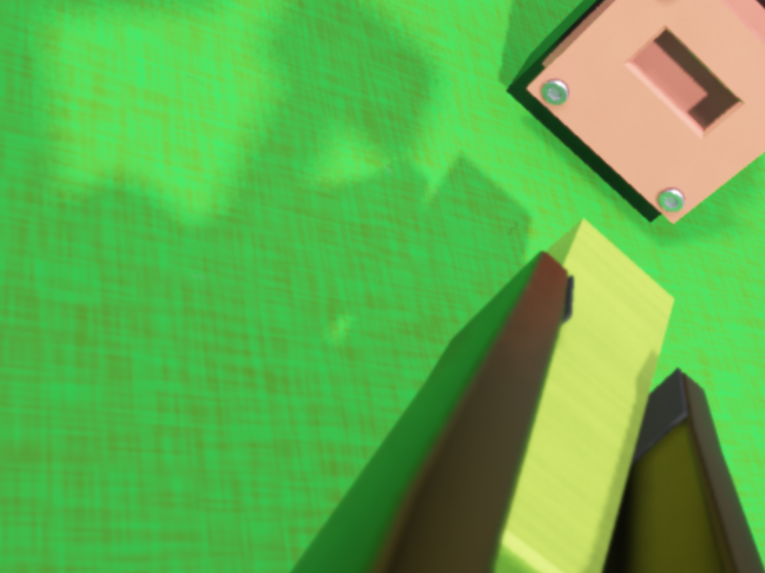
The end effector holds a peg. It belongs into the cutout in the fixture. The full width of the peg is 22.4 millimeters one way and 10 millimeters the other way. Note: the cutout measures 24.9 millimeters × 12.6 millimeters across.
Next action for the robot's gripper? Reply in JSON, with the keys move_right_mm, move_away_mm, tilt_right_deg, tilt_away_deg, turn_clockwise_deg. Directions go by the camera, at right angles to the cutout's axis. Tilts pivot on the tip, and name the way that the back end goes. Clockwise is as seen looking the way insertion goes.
{"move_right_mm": 0.5, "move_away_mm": 0.3, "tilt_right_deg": 0, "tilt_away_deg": 0, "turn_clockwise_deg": 0}
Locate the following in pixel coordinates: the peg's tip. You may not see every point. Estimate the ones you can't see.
(612, 270)
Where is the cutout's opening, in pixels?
(684, 83)
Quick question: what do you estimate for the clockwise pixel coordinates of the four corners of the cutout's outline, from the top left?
(629, 63), (665, 30), (739, 103), (702, 134)
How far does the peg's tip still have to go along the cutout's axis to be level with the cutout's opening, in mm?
79.7 mm
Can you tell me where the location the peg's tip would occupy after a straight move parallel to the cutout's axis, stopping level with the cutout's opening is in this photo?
(682, 81)
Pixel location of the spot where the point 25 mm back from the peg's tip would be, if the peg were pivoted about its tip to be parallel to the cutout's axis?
(579, 356)
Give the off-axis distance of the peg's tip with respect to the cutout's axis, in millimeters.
0.6 mm
